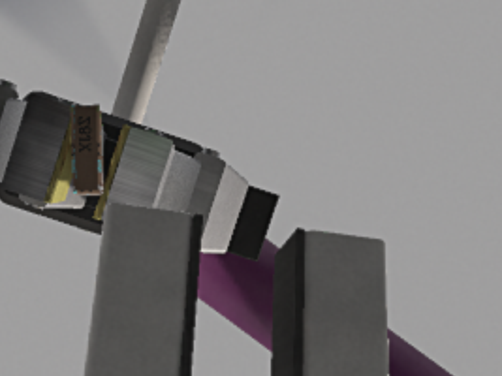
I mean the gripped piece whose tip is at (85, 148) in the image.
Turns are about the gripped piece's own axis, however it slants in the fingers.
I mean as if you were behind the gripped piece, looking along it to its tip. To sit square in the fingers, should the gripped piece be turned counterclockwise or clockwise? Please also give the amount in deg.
19° counterclockwise

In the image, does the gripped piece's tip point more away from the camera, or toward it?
Toward
